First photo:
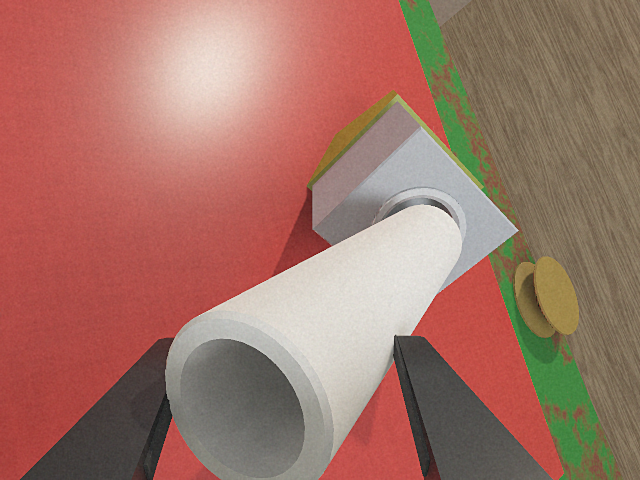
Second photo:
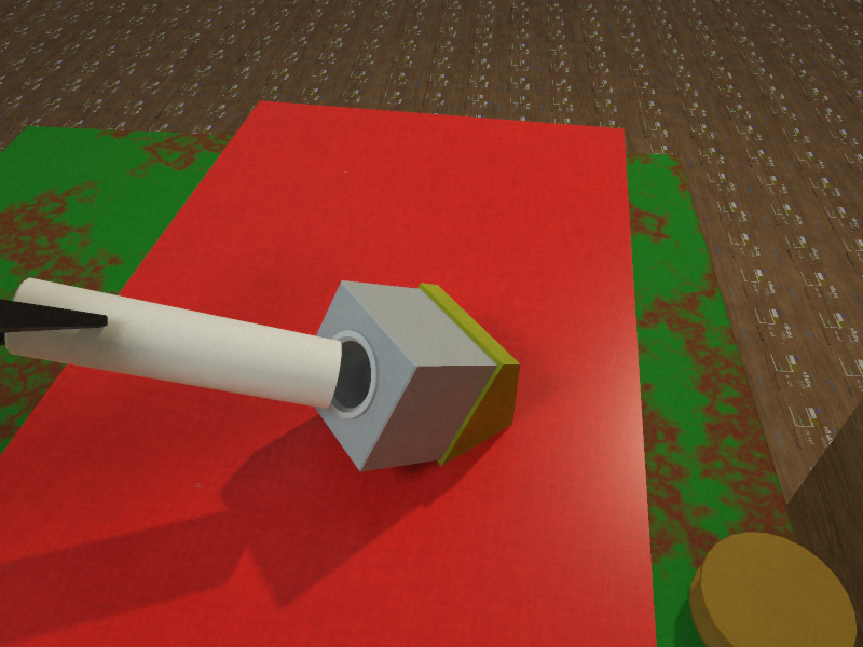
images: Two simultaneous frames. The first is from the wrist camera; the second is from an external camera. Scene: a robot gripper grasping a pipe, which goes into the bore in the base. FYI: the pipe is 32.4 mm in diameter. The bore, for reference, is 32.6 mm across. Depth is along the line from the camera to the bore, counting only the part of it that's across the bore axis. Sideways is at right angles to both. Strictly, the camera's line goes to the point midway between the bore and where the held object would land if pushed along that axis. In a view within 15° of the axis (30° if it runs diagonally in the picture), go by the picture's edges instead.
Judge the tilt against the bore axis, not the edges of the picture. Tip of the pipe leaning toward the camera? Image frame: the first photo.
No
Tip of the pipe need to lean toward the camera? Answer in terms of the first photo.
Yes
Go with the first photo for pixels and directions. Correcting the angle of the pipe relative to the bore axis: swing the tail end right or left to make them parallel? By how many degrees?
right, 16°
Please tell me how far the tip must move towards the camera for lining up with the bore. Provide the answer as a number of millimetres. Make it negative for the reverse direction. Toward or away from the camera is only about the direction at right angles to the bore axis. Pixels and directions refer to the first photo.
0.1
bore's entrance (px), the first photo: (418, 233)
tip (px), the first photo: (422, 242)
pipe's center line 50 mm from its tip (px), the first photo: (388, 272)
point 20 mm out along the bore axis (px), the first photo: (429, 255)
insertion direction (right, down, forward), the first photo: [-0.01, -0.46, 0.89]
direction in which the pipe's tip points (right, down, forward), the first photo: [0.43, -0.20, 0.88]
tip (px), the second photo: (332, 374)
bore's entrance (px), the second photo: (346, 374)
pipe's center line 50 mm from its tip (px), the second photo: (223, 354)
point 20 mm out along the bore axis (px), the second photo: (311, 374)
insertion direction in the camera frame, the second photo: [0.70, 0.04, 0.71]
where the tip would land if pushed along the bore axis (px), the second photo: (346, 374)
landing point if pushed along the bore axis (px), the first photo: (418, 233)
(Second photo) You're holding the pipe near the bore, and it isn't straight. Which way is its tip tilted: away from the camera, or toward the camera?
toward
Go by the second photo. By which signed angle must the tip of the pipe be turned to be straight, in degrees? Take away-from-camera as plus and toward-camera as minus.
+28°
